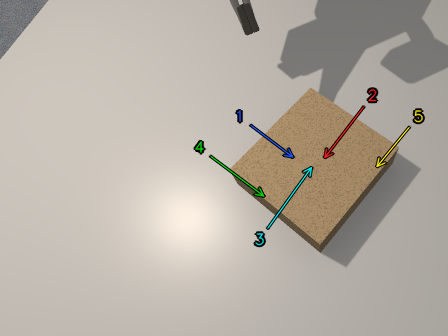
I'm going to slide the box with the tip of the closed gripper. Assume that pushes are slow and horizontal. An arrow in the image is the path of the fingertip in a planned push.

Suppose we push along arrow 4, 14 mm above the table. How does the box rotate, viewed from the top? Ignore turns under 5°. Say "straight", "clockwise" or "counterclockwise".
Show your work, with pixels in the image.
The push goes from (210, 156) to (263, 195).
In the image, it goes mostly right.
The center of mass is at (315, 166).
The push's line passes below the center of mass.
Pushing right, below the center of mass, turns it counterclockwise.
Answer: counterclockwise
